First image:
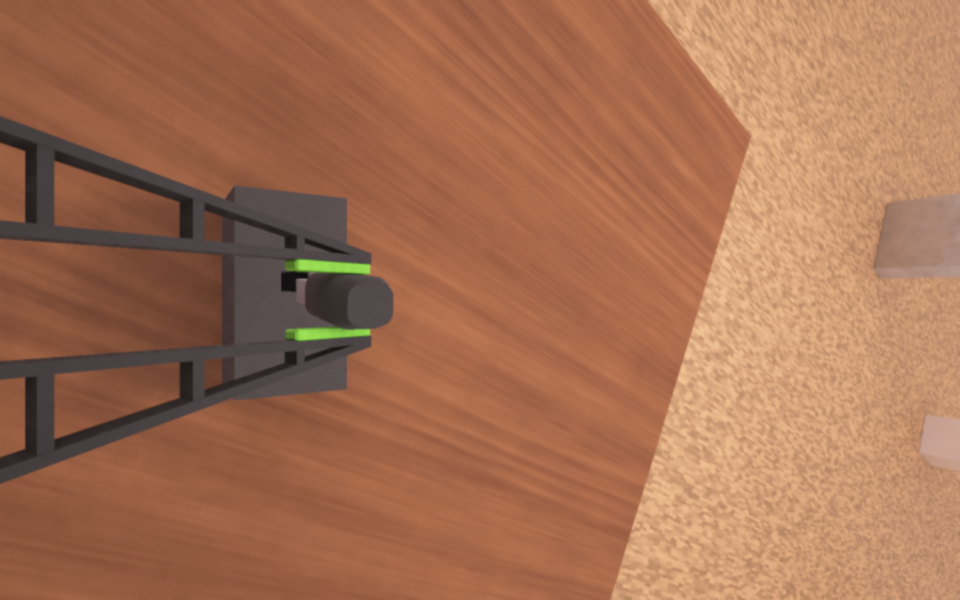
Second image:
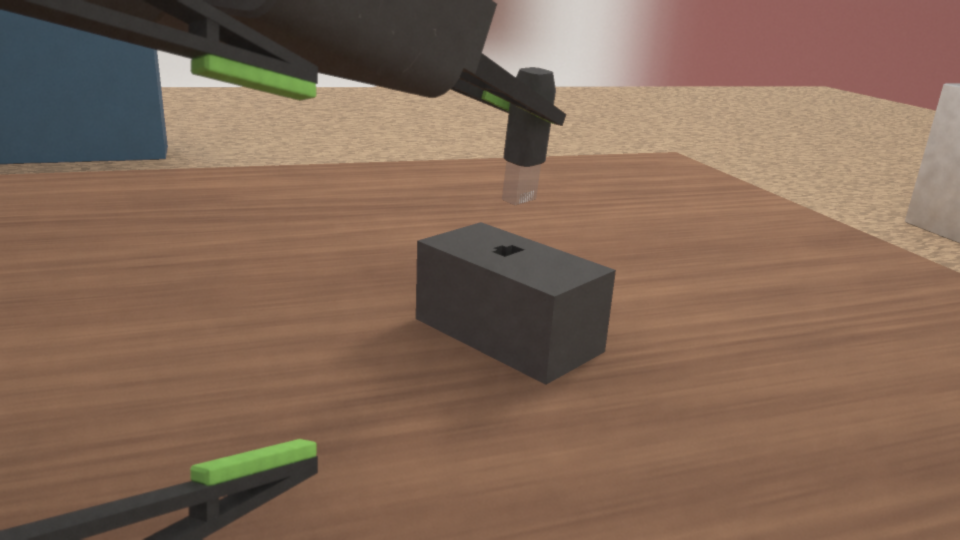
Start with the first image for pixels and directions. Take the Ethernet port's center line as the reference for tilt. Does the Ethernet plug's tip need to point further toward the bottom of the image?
Yes

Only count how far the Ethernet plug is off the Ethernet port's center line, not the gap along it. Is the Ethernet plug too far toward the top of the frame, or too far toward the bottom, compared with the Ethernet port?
Too far toward the bottom
